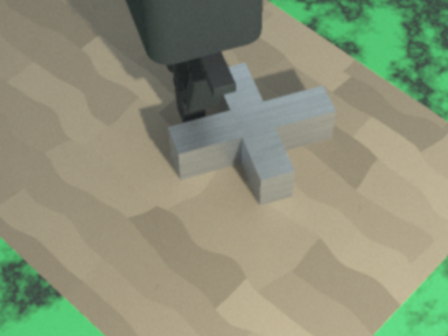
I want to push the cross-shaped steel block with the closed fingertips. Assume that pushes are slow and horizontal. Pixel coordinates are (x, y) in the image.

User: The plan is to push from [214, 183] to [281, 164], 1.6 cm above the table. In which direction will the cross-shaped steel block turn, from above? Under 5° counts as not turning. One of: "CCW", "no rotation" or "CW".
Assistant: CCW
